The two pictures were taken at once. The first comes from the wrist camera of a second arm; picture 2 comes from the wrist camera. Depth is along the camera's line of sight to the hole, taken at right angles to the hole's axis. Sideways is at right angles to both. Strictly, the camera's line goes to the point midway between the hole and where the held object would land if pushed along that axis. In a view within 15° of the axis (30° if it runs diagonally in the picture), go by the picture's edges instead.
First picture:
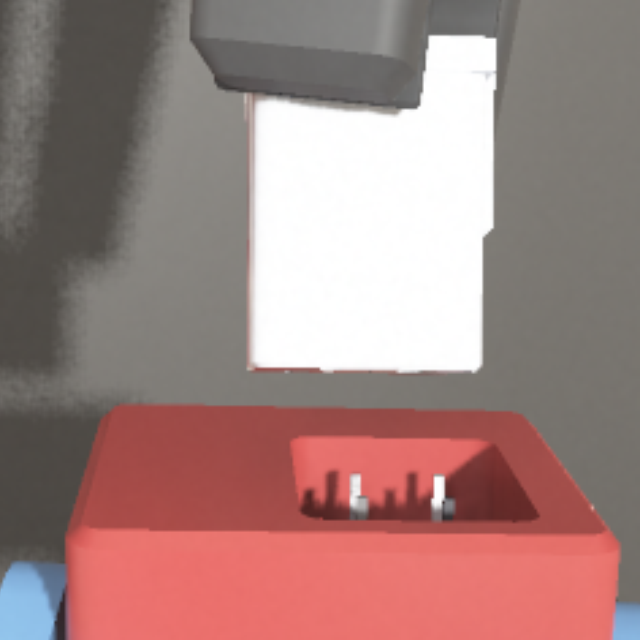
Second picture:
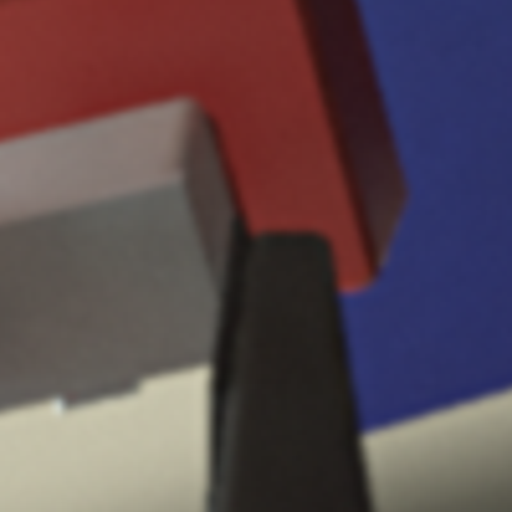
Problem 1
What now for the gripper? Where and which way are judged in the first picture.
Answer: Swing the held piece's tail end 12° toward the viewer, pivoting on its leading end. Move the held piece 3.8 mm to the right and 1.2 mm toward the viewer. Then guide it straight in.
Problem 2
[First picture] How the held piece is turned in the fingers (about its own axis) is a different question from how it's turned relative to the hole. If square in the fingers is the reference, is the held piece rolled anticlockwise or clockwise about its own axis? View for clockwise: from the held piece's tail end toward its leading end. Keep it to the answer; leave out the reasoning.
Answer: anticlockwise
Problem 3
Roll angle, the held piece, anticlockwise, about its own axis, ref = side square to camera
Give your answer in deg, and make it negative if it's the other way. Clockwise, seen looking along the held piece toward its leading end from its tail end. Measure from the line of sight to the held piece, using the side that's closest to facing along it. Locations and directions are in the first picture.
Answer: 4
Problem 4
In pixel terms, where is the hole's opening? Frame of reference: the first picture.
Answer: (406, 475)
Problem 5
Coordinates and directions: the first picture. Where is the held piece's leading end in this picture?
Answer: (355, 371)
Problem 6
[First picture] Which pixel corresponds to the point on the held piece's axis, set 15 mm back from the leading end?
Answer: (358, 146)
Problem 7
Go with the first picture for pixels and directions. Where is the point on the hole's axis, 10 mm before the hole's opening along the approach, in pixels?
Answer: (412, 330)
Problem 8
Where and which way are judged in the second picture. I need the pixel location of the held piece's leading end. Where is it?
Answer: (107, 197)
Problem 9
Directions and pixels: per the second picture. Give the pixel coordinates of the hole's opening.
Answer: (128, 201)
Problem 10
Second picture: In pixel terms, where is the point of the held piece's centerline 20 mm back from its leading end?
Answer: (66, 303)
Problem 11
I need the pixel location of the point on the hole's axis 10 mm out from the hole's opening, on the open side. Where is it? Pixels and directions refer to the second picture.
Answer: (89, 253)
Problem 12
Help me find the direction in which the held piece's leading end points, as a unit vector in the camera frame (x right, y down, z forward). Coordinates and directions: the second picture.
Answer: [0.03, -0.24, 0.97]
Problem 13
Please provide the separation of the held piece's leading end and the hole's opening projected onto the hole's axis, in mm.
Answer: 6.9 mm
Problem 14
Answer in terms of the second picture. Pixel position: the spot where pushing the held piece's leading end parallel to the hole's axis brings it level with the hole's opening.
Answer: (133, 164)
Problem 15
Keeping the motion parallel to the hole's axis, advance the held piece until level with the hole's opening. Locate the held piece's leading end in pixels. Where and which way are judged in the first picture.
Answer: (352, 469)
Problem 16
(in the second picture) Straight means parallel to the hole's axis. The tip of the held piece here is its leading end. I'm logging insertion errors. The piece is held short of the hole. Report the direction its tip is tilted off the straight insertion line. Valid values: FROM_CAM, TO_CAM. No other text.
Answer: FROM_CAM
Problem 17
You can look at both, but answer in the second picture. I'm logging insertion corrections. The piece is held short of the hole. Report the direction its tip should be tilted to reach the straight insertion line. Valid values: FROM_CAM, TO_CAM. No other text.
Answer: TO_CAM
